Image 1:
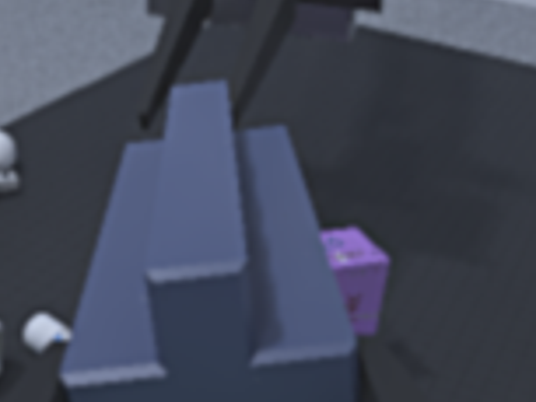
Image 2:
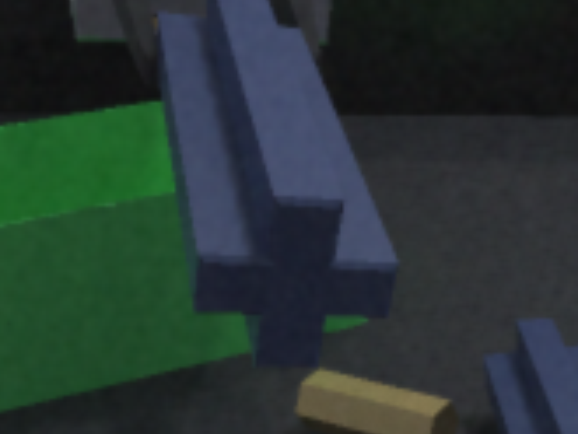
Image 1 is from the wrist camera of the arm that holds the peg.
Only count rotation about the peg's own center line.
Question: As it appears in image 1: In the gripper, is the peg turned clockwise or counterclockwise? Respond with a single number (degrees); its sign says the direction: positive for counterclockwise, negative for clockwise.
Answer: 6
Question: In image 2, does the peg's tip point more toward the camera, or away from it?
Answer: Toward
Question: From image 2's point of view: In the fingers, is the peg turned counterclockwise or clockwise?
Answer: Clockwise
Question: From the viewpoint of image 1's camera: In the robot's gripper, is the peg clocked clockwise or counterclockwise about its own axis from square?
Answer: Counterclockwise
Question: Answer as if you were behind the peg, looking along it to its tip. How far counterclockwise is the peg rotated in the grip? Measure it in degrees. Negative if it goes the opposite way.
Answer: 6
